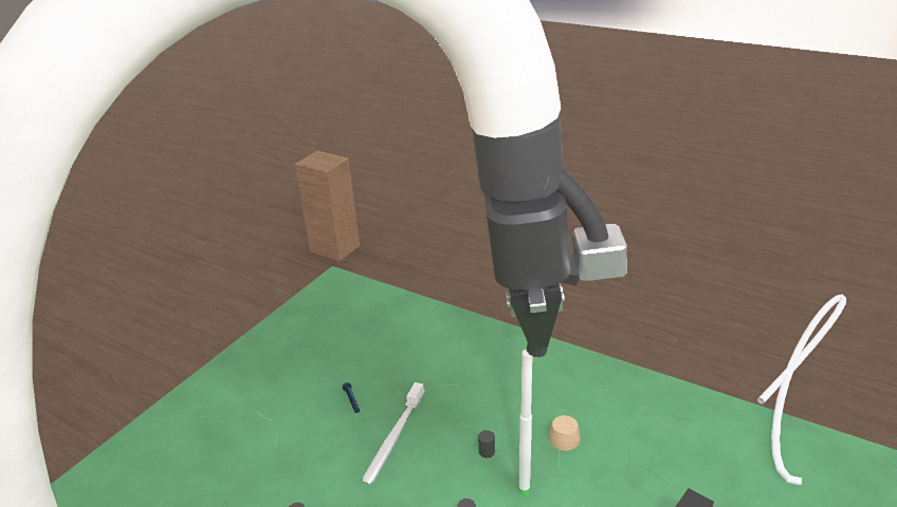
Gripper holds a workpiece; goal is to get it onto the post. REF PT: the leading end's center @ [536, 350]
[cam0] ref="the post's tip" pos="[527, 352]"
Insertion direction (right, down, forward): [0.04, 0.84, 0.54]
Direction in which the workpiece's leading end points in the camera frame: [-0.07, 0.83, 0.56]
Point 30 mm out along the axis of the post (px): [527, 320]
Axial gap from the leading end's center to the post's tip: 1.0 mm
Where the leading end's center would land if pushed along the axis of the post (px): [536, 351]
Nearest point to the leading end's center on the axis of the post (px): [527, 350]
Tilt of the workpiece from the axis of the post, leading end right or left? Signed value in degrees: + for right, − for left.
-6
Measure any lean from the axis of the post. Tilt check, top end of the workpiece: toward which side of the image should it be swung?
Left
